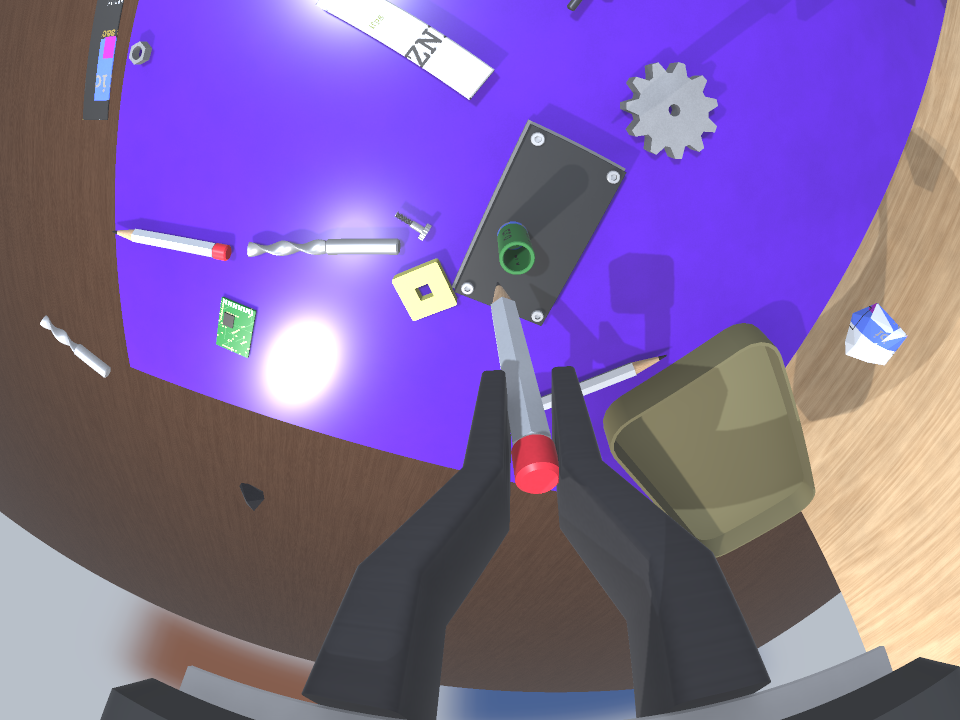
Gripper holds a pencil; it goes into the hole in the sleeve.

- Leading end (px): (497, 283)
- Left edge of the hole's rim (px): (503, 260)
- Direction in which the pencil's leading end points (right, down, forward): [-0.05, -0.55, 0.84]
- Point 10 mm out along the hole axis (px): (518, 266)
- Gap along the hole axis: 22 mm
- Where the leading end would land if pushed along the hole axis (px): (496, 263)
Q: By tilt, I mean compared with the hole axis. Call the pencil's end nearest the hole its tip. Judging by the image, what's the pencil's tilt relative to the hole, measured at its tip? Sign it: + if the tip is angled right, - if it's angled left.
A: -3°
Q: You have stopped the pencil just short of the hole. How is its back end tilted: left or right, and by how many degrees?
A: Right, 3°
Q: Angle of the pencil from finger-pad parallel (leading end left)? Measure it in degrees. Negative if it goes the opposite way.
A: +6
